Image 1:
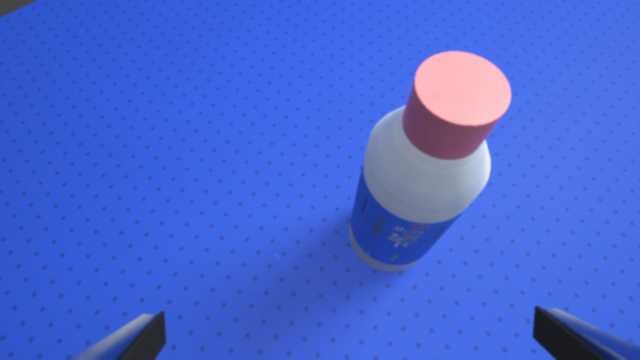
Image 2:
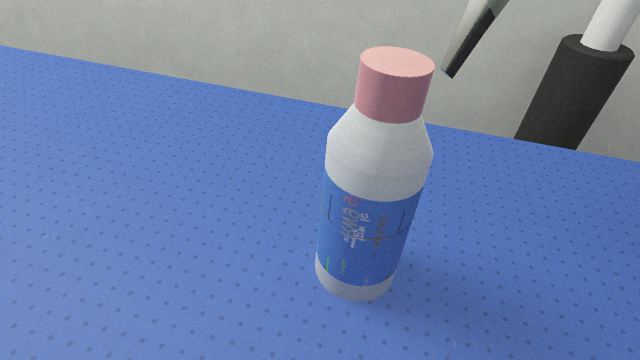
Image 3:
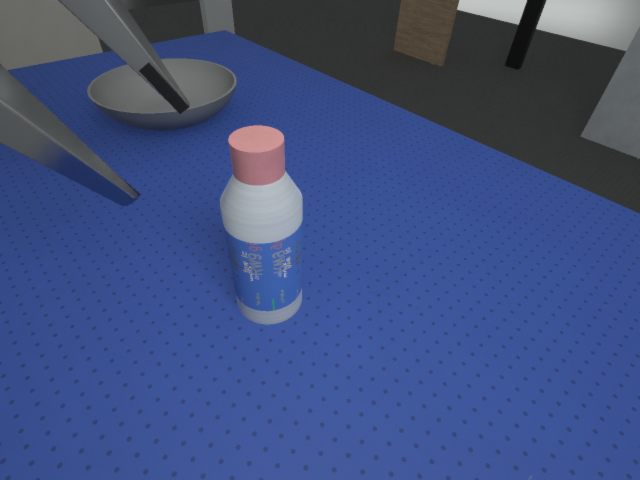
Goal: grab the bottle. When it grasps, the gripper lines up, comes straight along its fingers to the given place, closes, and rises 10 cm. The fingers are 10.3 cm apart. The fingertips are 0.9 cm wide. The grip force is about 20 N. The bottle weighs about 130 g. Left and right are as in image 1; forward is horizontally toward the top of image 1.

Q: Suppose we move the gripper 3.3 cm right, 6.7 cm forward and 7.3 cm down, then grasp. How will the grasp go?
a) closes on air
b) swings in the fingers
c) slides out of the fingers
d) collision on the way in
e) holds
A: e
